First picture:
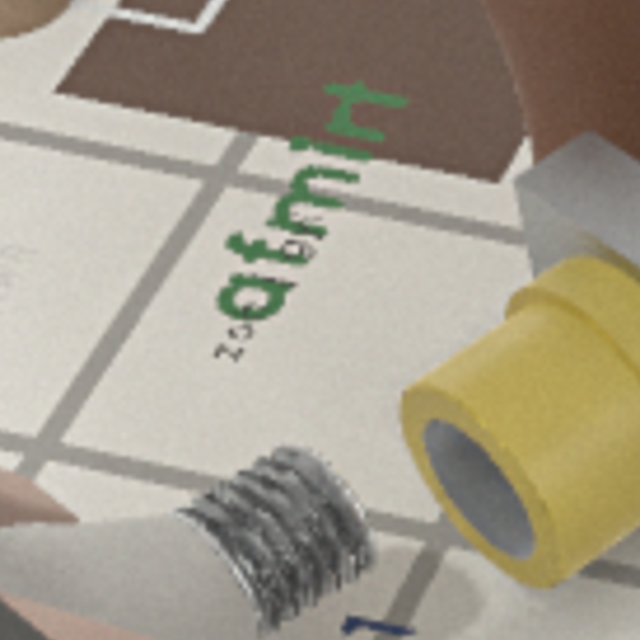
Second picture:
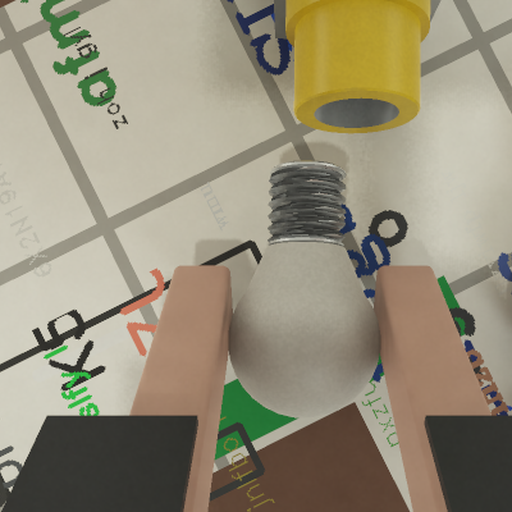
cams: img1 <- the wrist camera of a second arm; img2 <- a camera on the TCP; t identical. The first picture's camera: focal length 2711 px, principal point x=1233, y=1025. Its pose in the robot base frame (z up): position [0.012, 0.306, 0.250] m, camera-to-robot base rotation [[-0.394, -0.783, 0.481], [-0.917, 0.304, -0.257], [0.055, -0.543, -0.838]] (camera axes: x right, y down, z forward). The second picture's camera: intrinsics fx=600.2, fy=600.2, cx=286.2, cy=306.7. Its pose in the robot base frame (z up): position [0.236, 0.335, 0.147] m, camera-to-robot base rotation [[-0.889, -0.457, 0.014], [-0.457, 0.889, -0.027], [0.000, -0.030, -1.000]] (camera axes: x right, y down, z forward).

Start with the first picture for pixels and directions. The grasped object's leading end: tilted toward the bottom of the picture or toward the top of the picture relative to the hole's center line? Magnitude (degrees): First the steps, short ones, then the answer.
Leading end at x=332, y=505
20 mm back along its center line: x=185, y=596
If it were straight, that would be at x=189, y=603
The difference has a component of 7.8 px toward the top of the picture
At about 9.66 px/mm, that's 7.8 / 9.66 = 0.8 mm
Its back end leans asin(0.8 / 20) = 2° that way, so its leading end points toward the bottom of the picture
Answer: Down, 2°

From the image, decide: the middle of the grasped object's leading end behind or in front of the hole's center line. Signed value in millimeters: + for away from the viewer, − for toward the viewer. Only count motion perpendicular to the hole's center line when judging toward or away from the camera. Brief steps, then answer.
The first picture: leading end at x=332, y=505, hole at x=479, y=490
The second picture: leading end at x=307, y=171, hole at x=356, y=114
Let g be the gap along the axis, d the offset away from the first picture's camera, and s the offset downward in the first picture
s ≈ -7.7 mm
In the first picture it looks 14.3 mm out along the axis: 0.93 g + 0.37 d = 14.3
In the second picture it looks -10.4 mm across the axis (right is positive): -0.74 d + 0.67 s = -10.4
Solving: g = 12.6 mm, d = 7.1 mm
Answer: 7.1

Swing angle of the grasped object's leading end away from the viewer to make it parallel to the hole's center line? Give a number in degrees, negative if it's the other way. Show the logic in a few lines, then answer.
If it were straight, the grasped object would be seen about 71° from end-on
It's seen about 70° from end-on
Its back end leans 71 - 70 = 1° toward the viewer, so its leading end points away from the viewer
Answer: -1

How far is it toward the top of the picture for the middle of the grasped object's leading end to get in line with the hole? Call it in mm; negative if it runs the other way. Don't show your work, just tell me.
-7.7
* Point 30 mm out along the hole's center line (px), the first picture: x=269, y=637
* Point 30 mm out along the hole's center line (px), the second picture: x=355, y=251
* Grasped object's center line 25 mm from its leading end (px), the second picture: x=305, y=286
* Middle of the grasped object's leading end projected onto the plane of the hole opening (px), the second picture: x=308, y=114
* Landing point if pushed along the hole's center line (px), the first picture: x=418, y=446

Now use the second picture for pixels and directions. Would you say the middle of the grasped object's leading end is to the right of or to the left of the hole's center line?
Left

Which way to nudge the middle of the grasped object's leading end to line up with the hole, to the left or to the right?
Right
